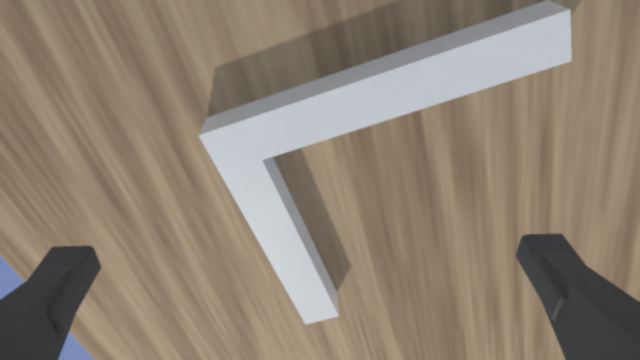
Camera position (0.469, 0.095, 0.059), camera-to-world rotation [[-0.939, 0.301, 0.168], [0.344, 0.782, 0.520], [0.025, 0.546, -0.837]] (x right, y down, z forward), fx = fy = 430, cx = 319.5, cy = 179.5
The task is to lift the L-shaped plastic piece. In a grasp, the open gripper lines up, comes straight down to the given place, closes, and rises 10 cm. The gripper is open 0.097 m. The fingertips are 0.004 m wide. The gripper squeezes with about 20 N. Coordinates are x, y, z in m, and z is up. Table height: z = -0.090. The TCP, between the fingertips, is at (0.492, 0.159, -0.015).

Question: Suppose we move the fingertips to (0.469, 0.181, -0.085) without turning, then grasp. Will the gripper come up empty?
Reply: Yes

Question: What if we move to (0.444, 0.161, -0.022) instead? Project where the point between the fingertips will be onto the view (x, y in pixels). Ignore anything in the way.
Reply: (509, 176)

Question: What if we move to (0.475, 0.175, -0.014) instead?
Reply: (401, 281)

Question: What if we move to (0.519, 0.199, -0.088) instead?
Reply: (283, 217)

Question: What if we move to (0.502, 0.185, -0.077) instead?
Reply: (308, 196)
